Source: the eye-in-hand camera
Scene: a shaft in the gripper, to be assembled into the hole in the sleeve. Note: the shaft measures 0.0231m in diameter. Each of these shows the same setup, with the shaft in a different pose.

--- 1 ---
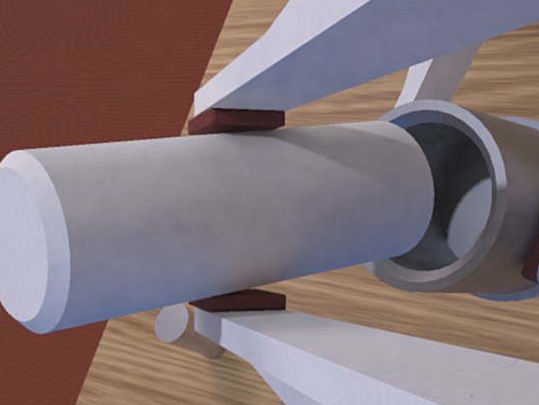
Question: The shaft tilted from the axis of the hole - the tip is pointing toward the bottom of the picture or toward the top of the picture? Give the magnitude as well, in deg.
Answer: 12 degrees up
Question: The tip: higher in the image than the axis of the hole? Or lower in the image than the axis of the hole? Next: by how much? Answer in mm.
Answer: 0.4 mm higher
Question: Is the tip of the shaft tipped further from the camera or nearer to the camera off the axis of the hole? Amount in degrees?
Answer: 6 degrees nearer
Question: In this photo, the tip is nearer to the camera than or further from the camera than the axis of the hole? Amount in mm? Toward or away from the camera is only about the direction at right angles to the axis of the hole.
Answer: 2.3 mm nearer
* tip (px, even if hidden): [387, 188]
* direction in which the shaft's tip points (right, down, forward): [0.79, -0.11, 0.61]

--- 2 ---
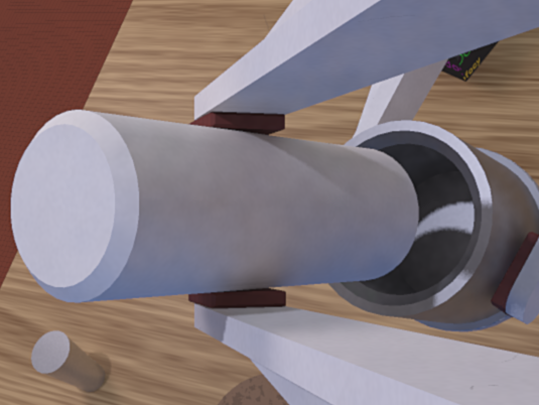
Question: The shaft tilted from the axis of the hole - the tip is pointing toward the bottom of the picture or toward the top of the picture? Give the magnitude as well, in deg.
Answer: 9 degrees up
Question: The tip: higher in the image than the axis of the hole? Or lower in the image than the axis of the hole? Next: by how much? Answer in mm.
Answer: 1.2 mm lower
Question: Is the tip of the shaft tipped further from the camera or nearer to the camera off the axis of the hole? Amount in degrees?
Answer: 4 degrees nearer
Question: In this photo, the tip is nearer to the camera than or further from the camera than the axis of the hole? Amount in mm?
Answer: 3.8 mm further
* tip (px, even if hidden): [365, 214]
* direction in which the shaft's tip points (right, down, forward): [0.64, 0.03, 0.77]

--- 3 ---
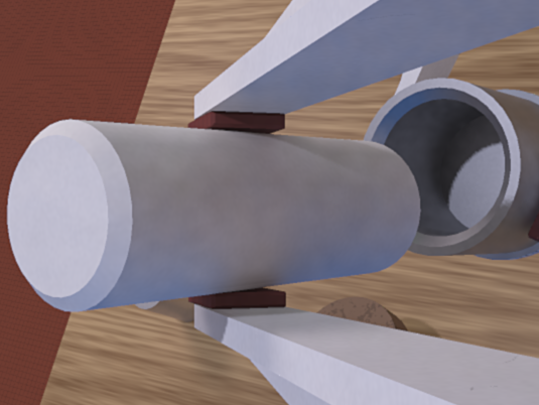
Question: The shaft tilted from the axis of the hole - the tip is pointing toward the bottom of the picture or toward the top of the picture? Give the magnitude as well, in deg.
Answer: 2 degrees up
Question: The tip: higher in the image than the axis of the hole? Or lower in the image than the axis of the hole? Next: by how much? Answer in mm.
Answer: 8.3 mm lower
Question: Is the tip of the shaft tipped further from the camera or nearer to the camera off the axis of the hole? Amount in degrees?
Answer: 1 degree nearer
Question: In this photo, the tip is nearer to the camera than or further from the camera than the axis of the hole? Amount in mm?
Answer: 0.7 mm nearer
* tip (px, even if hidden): [367, 207]
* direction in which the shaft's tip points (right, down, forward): [0.66, -0.01, 0.75]
